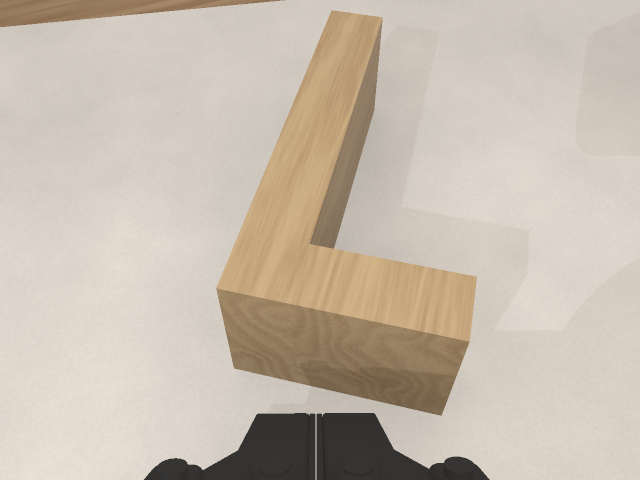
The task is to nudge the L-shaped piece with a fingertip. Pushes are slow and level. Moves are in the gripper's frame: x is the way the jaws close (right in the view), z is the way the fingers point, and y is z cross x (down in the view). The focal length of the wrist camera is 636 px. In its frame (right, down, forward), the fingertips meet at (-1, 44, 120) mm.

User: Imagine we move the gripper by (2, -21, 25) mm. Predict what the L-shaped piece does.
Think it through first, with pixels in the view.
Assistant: The push goes from (316, 471) to (322, 320).
In the view, it goes mostly up.
The center of mass is at (329, 211).
The push's line passes through the center of mass.
Pushing up, through the center of mass, slides it with almost no turn.
Answer: It slides along with almost no turn.
